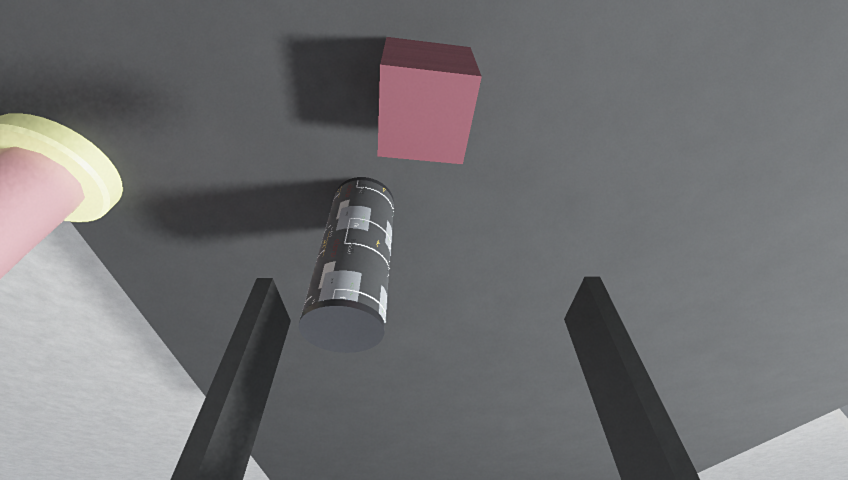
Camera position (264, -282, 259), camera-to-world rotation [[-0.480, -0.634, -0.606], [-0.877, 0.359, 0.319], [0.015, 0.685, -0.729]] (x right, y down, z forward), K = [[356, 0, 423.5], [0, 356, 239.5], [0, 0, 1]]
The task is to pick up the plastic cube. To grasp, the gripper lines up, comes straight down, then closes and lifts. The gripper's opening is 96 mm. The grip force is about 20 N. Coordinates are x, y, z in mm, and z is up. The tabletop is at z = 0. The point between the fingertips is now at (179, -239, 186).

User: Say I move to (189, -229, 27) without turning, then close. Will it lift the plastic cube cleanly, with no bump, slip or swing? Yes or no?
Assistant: Yes

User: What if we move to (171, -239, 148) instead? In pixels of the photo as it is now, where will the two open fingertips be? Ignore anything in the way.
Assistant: (320, 236) and (548, 236)

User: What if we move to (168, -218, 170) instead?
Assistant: (274, 297) and (512, 296)

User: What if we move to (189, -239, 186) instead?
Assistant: (260, 283) and (566, 282)

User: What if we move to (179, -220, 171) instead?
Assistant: (254, 283) and (508, 282)

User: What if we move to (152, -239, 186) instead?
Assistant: (334, 338) and (589, 336)

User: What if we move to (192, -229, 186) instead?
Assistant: (227, 288) and (530, 286)

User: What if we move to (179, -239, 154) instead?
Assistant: (305, 233) and (547, 233)

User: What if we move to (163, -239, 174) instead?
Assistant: (321, 297) and (572, 295)
